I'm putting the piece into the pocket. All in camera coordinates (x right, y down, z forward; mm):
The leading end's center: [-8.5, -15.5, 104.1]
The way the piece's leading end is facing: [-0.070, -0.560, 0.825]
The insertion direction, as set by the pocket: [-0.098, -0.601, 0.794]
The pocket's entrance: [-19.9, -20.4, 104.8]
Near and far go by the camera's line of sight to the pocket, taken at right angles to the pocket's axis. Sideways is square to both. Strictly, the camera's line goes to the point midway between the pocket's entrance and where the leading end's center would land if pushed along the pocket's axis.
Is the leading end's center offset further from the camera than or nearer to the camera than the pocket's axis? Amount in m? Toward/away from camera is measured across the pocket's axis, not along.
further, 0.0024 m
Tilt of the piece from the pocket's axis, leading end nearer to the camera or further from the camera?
further
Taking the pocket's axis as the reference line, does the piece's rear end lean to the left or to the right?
left
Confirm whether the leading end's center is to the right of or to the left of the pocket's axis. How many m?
right, 0.0113 m
